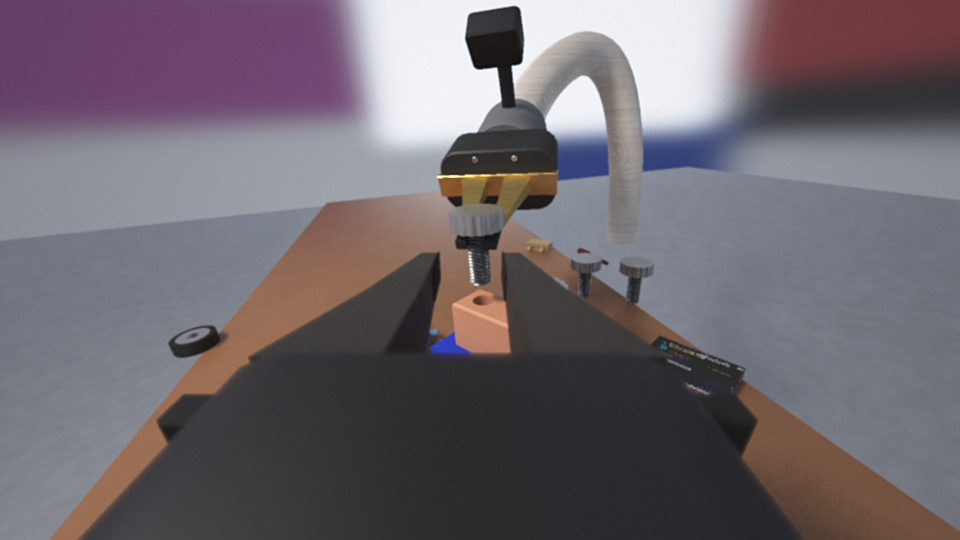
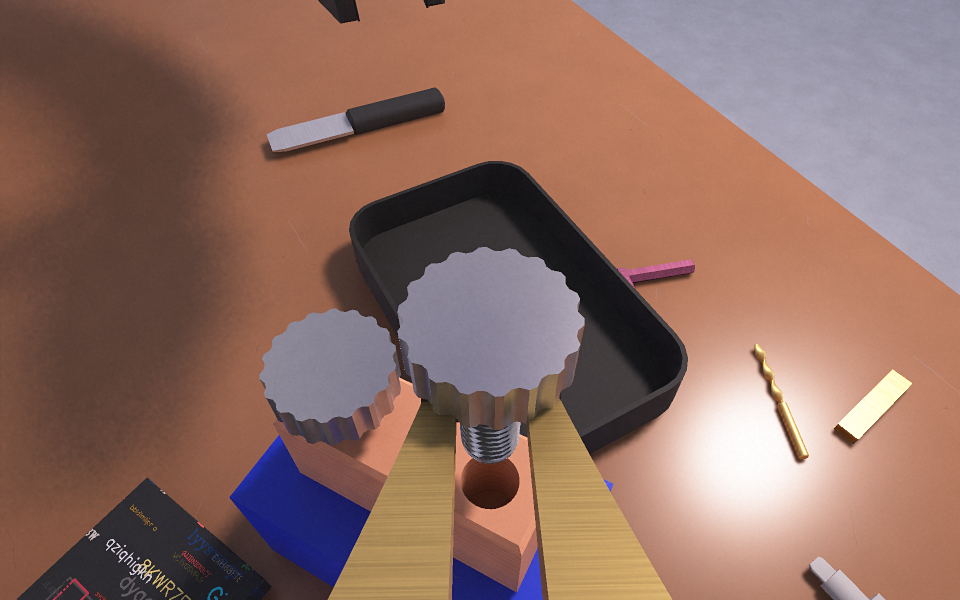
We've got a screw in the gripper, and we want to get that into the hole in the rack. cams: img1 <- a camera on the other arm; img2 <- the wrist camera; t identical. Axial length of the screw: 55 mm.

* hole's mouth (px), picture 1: (483, 300)
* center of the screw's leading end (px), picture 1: (480, 281)
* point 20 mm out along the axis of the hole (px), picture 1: (481, 277)
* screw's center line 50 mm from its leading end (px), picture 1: (476, 216)
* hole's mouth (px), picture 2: (490, 480)
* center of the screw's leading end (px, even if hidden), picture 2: (489, 437)
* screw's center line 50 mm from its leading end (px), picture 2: (490, 329)
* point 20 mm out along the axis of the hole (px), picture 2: (490, 449)
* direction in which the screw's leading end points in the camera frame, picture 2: [0.01, 0.63, 0.78]
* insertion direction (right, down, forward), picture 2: [0.01, 0.63, 0.78]
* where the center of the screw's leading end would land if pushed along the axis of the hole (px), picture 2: (489, 465)
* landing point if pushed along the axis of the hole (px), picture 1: (482, 302)
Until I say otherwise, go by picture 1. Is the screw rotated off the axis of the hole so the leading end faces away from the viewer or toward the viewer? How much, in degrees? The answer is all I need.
0.0°
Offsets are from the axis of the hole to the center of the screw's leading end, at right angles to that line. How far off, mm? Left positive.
1.1 mm
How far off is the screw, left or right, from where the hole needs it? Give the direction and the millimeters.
1.1 mm left
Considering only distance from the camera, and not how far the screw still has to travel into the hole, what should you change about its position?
Move it farther from the camera
